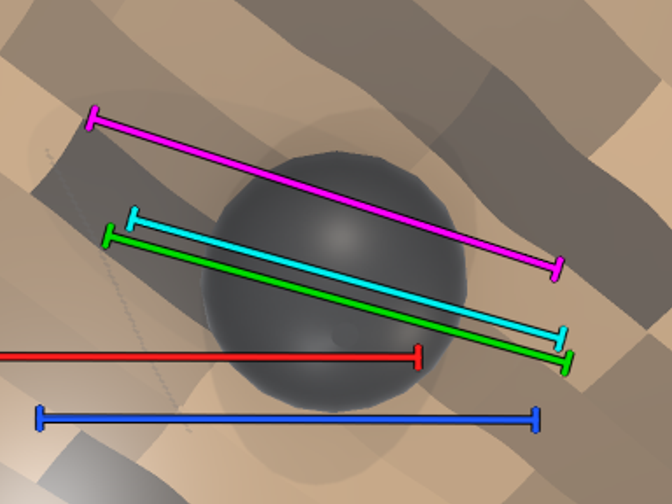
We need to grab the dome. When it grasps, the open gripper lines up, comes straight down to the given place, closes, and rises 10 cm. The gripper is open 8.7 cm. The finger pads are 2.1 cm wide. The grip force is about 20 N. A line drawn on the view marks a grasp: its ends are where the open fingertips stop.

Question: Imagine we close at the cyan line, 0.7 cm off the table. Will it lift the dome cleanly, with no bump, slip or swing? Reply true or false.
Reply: true
